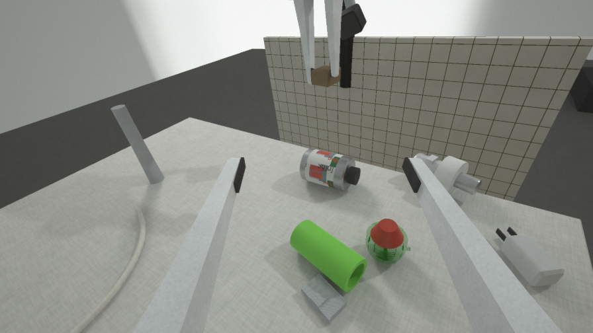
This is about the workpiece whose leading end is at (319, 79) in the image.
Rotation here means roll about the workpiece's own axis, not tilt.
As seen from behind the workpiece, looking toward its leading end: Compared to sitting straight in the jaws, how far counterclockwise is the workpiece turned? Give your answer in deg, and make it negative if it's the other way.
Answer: 23
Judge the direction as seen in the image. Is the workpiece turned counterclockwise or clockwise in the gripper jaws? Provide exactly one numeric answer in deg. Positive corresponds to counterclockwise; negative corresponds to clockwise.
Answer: -23
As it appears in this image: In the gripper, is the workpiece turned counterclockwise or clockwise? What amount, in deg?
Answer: Clockwise, 23 degrees
